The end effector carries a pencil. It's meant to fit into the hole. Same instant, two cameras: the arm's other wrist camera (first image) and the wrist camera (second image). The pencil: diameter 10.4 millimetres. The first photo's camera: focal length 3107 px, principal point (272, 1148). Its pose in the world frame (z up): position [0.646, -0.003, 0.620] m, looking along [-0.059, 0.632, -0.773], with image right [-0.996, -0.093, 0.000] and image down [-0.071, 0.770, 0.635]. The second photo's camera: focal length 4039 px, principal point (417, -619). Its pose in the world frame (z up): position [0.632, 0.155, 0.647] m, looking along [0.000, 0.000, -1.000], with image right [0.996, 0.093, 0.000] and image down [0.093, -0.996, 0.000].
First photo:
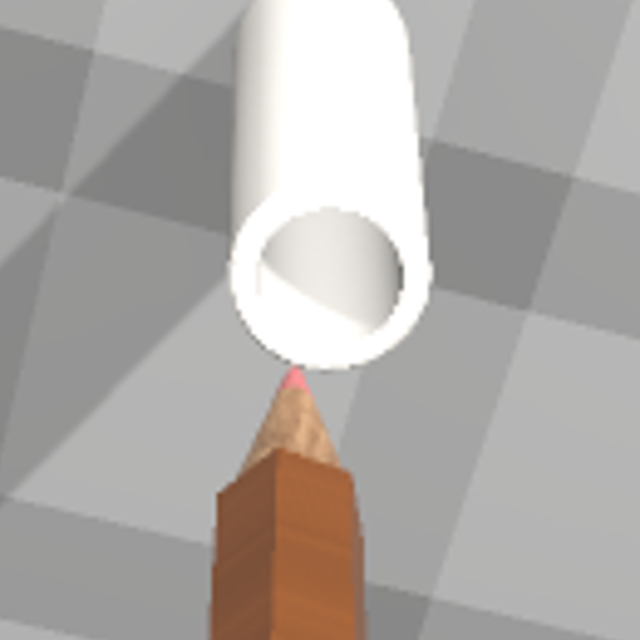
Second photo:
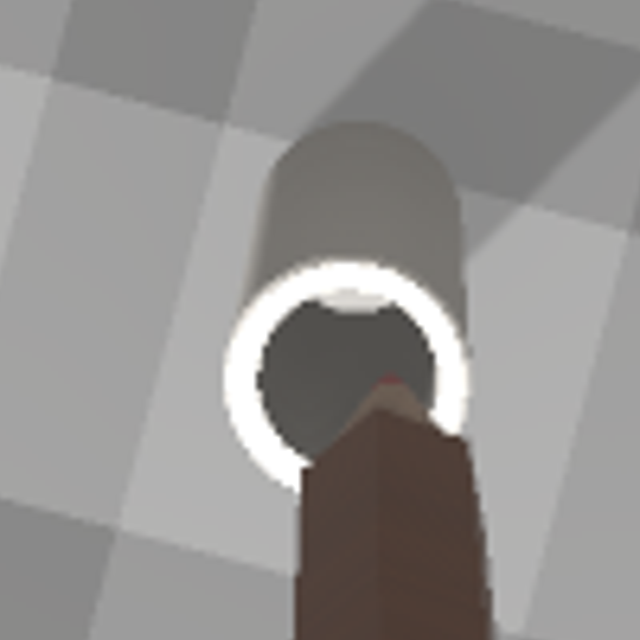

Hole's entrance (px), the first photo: (329, 279)
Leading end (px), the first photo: (294, 373)
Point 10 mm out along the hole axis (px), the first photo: (331, 337)
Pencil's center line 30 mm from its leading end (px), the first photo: (290, 565)
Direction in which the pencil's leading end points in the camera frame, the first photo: [0.01, -0.61, 0.79]
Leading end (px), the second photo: (390, 381)
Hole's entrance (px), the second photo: (347, 379)
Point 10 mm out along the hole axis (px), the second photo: (344, 421)
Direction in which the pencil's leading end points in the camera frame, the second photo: [-0.01, -0.03, 1.00]
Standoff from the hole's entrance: 11 mm
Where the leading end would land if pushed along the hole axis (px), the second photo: (391, 338)
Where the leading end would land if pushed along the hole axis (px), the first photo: (293, 311)
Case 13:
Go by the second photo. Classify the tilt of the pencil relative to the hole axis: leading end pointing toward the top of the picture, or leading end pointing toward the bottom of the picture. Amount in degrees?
Up, 2°
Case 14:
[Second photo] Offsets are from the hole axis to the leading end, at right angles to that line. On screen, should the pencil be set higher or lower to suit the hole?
lower
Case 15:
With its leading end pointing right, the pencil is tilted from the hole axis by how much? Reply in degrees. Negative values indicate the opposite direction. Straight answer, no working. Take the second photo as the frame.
-1
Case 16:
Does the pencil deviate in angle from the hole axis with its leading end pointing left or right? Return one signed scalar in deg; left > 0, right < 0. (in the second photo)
1
